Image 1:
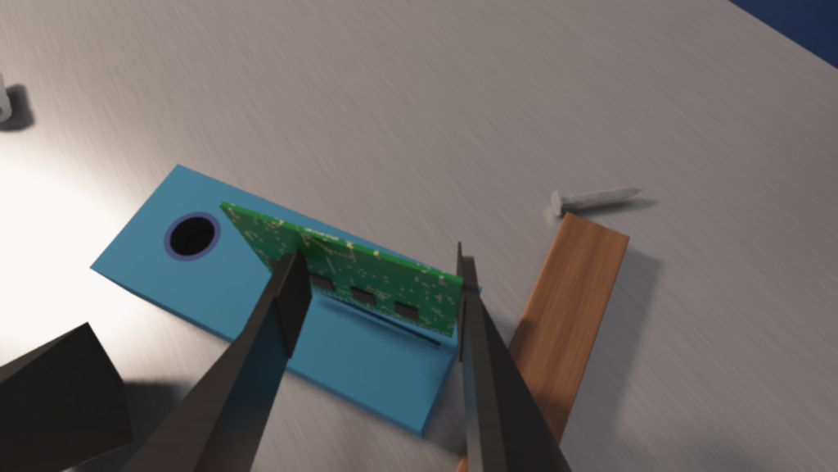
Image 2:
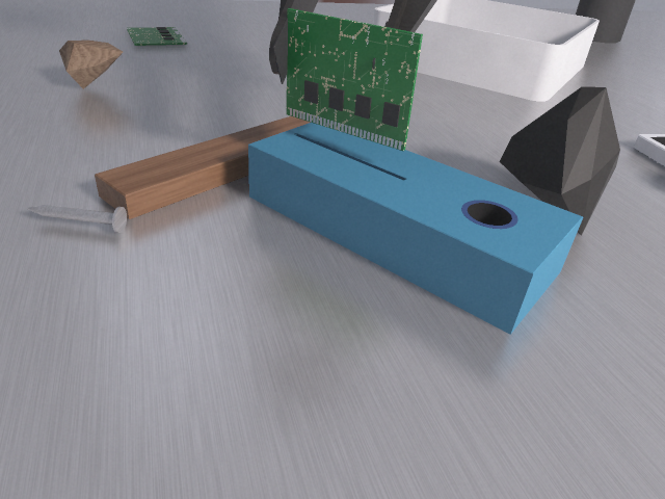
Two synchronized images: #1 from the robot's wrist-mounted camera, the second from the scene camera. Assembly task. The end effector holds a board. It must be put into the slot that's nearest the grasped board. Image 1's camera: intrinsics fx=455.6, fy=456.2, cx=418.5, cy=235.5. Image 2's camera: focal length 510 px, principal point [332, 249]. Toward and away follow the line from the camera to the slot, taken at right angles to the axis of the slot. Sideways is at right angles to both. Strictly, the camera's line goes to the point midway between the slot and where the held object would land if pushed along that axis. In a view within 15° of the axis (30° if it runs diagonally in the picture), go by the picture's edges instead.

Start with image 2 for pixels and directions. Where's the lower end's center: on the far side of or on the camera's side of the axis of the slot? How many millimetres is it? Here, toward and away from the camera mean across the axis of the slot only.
2.9 mm to the far side
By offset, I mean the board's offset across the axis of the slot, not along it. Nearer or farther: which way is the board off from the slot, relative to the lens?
Farther
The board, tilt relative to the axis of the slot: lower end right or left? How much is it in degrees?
0.8 deg right
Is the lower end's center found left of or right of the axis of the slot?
left
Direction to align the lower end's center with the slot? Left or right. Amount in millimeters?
3.0 mm right
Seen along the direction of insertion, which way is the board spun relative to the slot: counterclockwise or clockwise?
It's spun counterclockwise.
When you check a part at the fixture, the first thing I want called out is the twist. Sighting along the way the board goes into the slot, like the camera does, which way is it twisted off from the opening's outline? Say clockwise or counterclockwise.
counterclockwise
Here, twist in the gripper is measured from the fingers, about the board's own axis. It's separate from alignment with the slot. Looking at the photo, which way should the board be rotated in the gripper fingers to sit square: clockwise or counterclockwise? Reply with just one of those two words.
counterclockwise
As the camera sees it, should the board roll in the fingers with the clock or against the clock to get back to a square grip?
against the clock
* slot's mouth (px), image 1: [355, 308]
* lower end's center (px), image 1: [360, 304]
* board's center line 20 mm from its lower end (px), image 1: [352, 282]
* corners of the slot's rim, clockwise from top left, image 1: [280, 271], [440, 342], [437, 348], [276, 277]
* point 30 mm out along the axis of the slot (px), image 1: [339, 275]
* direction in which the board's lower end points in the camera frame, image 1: [0.01, 0.46, 0.89]
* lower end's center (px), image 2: [342, 131]
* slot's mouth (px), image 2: [346, 154]
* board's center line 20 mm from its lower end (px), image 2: [345, 88]
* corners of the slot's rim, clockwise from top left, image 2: [293, 134], [297, 133], [406, 178], [403, 179]
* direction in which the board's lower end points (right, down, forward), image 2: [-0.06, 0.83, 0.56]
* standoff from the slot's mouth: 10.1 mm
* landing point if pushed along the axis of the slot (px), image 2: [340, 151]
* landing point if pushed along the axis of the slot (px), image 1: [364, 314]
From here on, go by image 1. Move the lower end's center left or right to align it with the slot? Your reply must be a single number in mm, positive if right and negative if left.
-2.2
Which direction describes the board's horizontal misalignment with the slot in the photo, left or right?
Right
